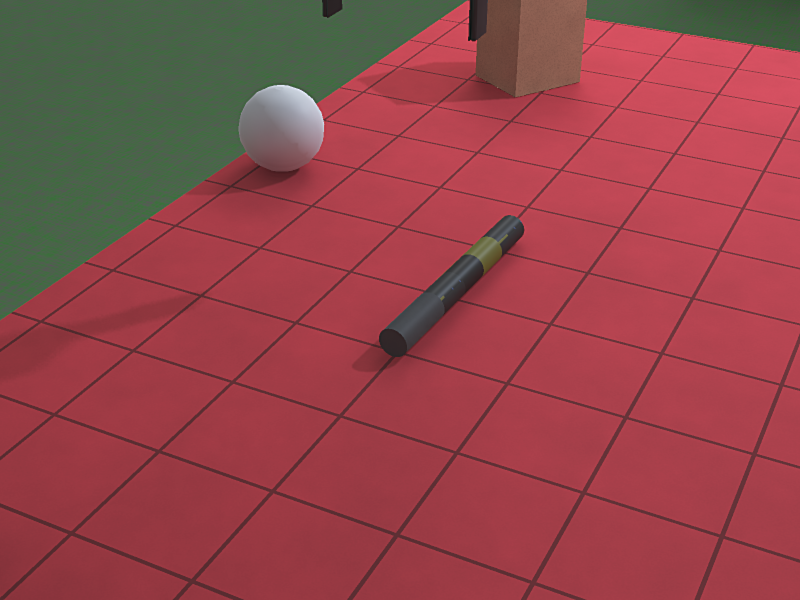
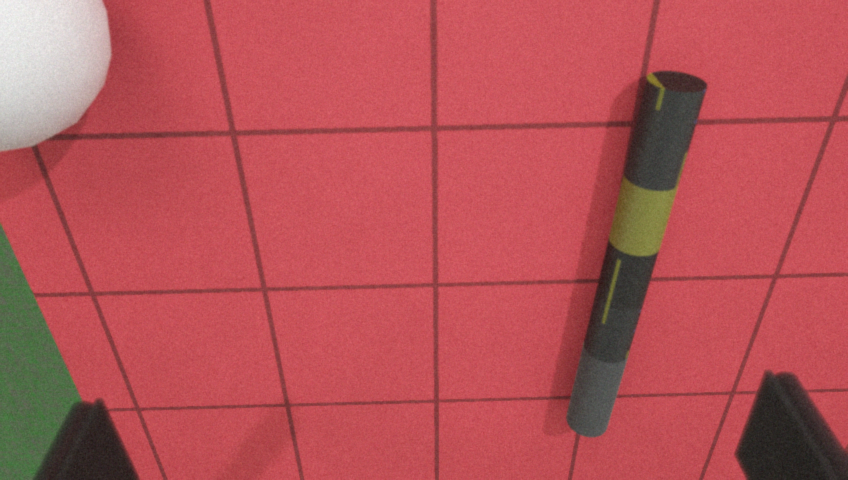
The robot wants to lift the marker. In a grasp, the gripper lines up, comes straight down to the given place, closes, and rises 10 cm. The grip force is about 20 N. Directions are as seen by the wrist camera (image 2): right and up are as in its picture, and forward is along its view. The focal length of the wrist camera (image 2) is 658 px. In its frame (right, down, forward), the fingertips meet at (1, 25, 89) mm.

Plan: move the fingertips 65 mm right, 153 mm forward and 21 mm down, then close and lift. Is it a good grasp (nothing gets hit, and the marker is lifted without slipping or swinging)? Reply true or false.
true

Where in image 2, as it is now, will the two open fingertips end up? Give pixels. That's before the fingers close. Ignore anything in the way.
(490, 369) and (721, 360)
